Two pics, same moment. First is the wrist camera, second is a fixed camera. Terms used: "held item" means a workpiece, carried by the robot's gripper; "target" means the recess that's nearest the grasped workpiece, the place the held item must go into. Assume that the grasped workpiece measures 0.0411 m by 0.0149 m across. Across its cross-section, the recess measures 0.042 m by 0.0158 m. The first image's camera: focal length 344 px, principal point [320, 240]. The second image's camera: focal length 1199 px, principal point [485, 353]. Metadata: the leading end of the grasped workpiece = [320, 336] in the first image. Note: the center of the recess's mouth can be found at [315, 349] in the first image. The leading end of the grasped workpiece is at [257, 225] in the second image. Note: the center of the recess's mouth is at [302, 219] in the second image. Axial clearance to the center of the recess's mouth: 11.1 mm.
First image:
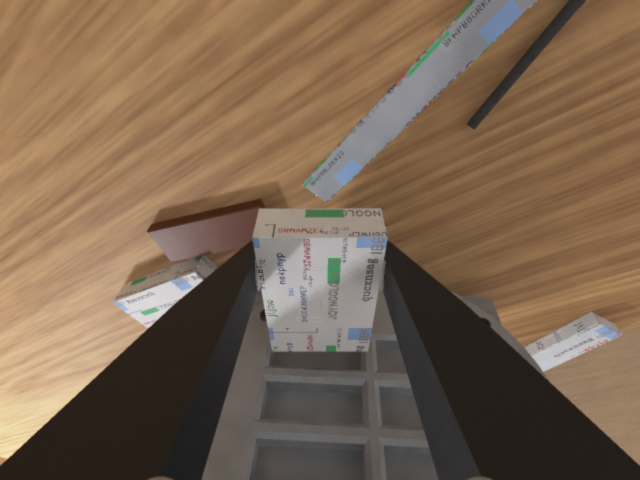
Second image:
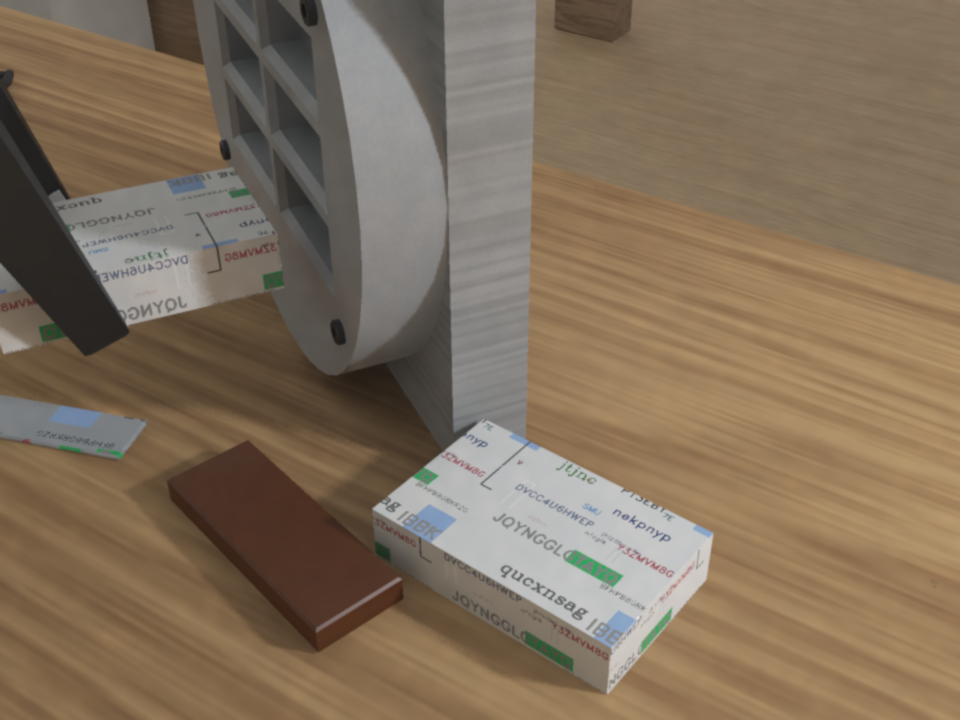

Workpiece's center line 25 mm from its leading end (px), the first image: [320, 301]
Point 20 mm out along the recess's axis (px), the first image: [315, 324]
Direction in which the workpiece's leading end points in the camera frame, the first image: [0.00, 0.75, 0.66]
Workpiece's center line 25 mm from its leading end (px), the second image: [157, 246]
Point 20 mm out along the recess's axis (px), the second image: [224, 236]
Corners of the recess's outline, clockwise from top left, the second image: [275, 156], [326, 230], [331, 287], [281, 209]
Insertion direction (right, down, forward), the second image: [0.91, -0.25, 0.33]
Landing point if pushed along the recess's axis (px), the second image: [300, 216]
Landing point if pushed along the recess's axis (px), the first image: [320, 349]
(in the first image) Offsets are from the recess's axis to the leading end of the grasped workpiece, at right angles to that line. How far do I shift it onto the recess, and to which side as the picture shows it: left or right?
2 mm to the left
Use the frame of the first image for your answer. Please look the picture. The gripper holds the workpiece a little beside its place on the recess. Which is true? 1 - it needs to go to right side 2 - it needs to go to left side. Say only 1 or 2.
2
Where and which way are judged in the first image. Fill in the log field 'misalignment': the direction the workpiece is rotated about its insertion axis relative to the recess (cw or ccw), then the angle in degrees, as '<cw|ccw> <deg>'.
ccw 3
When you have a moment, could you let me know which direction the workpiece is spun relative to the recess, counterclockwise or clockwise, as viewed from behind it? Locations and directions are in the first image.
Counterclockwise
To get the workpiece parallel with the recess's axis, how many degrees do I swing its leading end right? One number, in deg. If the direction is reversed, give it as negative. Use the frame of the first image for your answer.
0
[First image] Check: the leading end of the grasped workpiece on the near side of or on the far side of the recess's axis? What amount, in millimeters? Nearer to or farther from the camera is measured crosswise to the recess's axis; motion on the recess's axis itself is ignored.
0 mm
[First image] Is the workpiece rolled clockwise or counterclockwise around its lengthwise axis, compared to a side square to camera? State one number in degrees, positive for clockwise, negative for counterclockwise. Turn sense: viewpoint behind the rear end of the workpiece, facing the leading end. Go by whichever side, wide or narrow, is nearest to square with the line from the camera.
0
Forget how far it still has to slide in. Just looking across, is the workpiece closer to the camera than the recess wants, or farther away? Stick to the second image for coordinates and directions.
farther away
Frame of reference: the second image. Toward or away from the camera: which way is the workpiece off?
Away from the camera
